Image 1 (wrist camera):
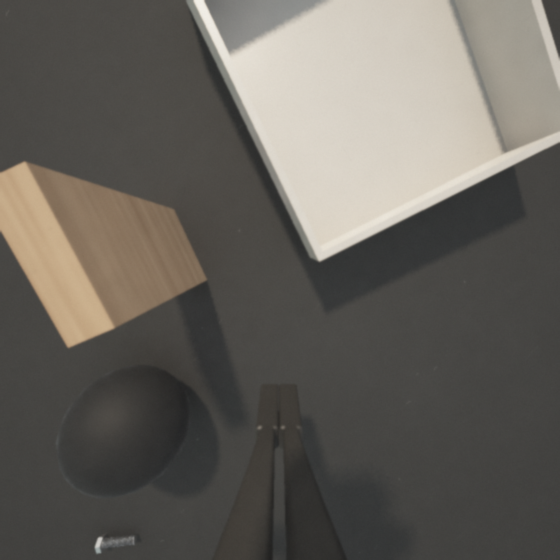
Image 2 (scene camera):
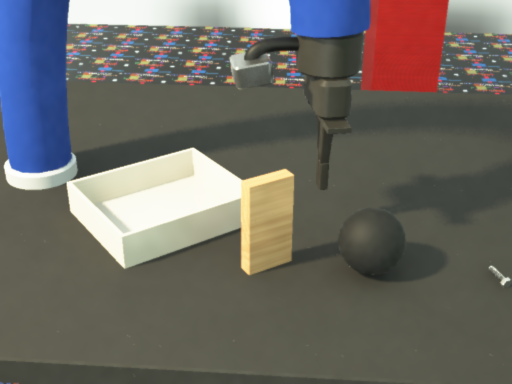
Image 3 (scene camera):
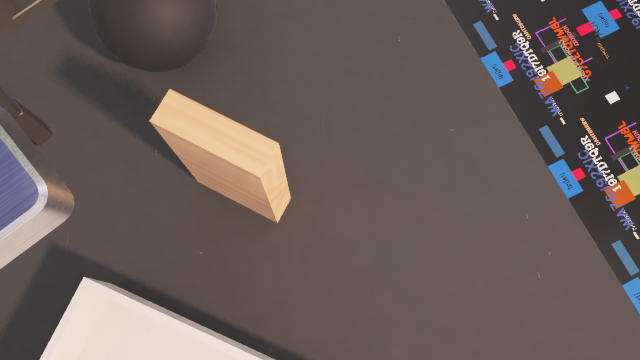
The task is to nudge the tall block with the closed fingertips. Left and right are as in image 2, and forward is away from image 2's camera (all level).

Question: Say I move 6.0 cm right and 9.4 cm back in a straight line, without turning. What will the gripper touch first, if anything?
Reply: The ball
